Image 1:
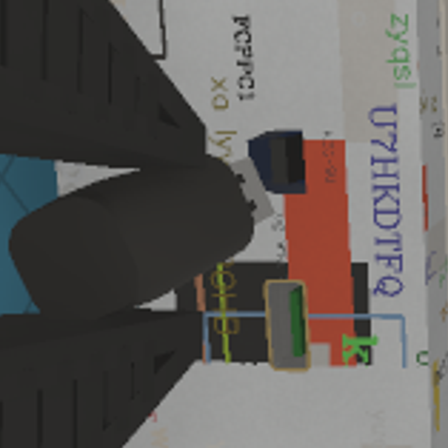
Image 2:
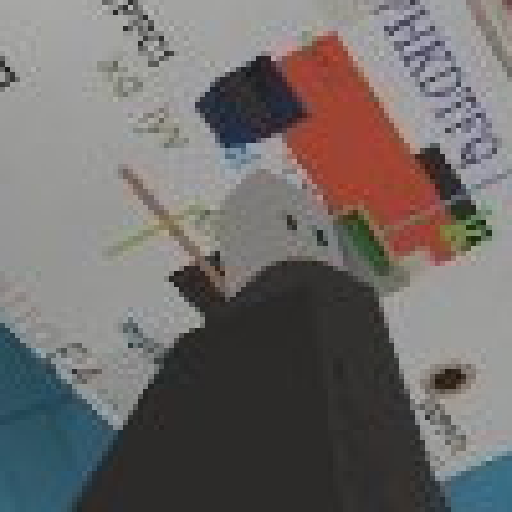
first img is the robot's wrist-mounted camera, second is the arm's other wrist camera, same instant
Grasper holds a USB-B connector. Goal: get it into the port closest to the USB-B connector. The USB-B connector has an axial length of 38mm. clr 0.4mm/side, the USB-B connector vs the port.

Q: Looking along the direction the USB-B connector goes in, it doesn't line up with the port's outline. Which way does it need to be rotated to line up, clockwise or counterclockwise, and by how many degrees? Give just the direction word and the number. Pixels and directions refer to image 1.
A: clockwise 20
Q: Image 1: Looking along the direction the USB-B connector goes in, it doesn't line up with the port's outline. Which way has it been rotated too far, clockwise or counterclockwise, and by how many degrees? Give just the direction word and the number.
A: counterclockwise 20
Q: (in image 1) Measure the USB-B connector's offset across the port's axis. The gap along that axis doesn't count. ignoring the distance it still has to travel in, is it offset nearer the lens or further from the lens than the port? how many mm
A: further from the lens, 3 mm
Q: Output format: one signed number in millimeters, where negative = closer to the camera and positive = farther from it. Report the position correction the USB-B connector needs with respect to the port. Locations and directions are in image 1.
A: -3
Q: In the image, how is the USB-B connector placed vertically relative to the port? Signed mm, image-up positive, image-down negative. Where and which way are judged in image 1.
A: -3 mm
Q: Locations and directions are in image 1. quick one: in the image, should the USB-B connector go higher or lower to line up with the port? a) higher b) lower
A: a
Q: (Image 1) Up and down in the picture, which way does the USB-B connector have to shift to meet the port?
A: Up
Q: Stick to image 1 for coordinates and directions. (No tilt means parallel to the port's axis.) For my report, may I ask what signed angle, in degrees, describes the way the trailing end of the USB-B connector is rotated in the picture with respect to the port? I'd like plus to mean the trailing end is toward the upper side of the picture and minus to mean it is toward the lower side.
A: -3°
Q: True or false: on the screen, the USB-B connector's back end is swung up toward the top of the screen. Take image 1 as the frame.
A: False
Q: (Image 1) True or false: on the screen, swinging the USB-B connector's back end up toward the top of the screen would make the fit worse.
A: False
